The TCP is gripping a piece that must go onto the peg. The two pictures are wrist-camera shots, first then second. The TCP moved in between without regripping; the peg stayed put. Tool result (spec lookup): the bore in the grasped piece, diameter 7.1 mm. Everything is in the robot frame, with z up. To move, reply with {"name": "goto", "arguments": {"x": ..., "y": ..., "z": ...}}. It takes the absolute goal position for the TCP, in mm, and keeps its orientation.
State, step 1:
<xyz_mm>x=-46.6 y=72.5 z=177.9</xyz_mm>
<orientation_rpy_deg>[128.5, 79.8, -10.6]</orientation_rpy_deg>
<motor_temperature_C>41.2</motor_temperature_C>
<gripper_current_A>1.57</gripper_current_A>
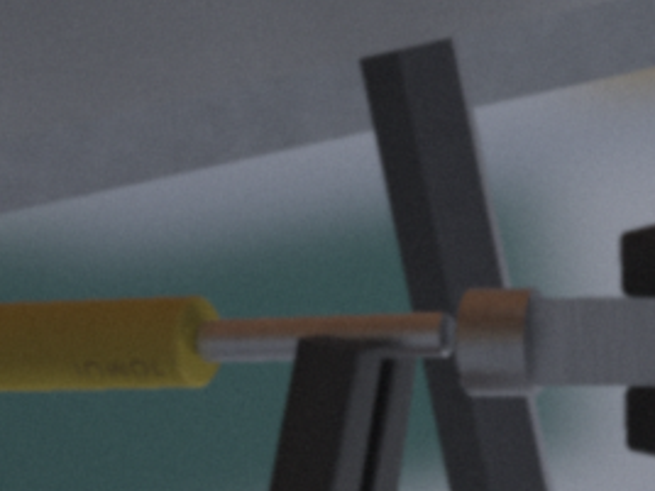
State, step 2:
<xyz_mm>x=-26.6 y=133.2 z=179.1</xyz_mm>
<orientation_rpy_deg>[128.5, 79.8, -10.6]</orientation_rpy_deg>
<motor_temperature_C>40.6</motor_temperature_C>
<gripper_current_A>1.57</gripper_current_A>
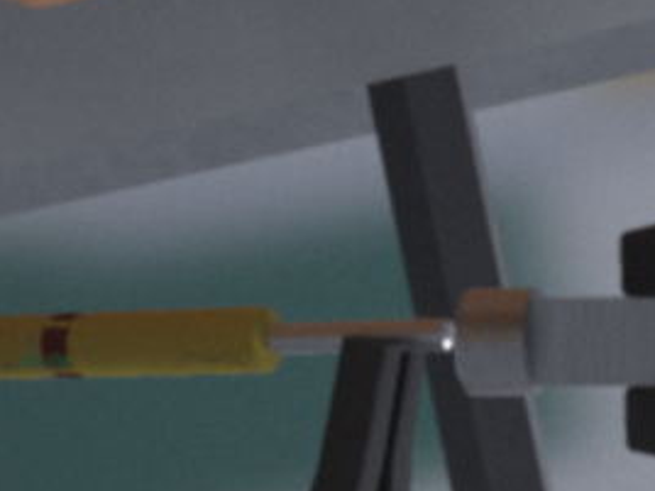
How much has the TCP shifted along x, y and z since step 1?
x=20.0 y=60.7 z=1.2

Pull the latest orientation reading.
[128.5, 79.8, -10.6]
